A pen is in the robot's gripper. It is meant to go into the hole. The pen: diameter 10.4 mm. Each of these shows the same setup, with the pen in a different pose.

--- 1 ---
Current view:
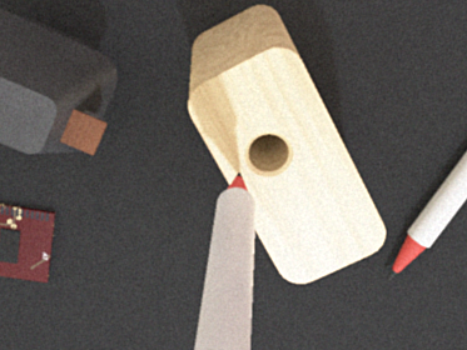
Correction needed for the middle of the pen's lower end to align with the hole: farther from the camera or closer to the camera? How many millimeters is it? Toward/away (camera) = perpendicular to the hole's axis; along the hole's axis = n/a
Closer, 4.5 mm
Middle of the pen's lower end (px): (239, 173)
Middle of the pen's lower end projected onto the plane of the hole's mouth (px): (239, 173)

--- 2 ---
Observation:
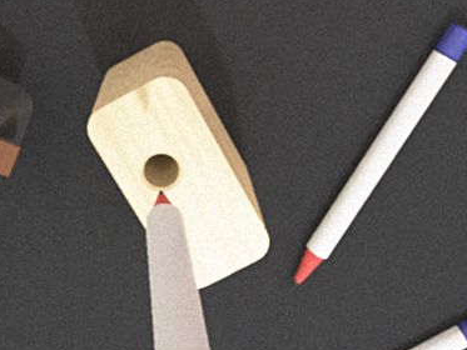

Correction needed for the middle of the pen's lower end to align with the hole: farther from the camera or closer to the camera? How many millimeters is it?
Farther, 2.4 mm
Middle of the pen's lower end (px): (160, 192)
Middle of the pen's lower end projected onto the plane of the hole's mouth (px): (161, 164)

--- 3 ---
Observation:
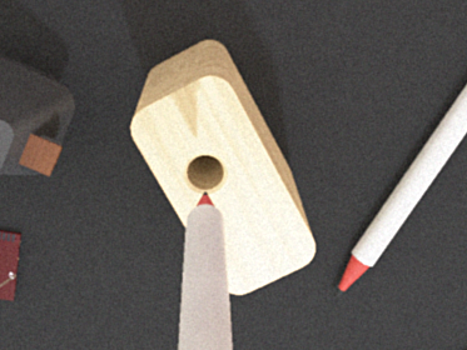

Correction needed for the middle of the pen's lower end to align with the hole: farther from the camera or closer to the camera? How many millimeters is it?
0.0 mm
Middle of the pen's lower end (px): (205, 193)
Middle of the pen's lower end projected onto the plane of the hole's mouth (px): (205, 173)

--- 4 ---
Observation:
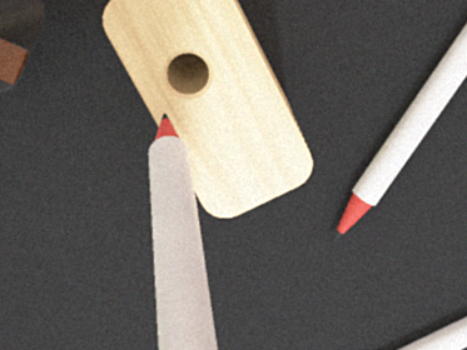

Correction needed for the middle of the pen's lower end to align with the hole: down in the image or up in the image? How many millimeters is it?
Up, 11.4 mm
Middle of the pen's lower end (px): (164, 114)
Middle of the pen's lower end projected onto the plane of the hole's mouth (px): (165, 113)

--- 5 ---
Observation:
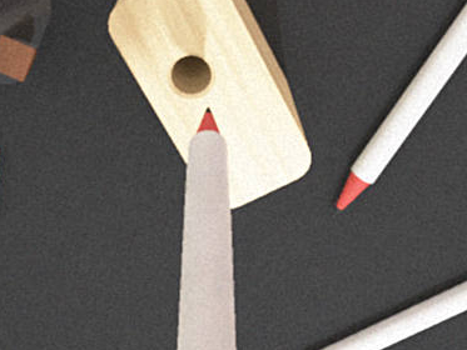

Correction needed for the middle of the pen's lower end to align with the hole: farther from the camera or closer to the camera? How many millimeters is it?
Closer, 6.3 mm
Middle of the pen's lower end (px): (208, 108)
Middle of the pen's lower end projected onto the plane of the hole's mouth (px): (208, 97)
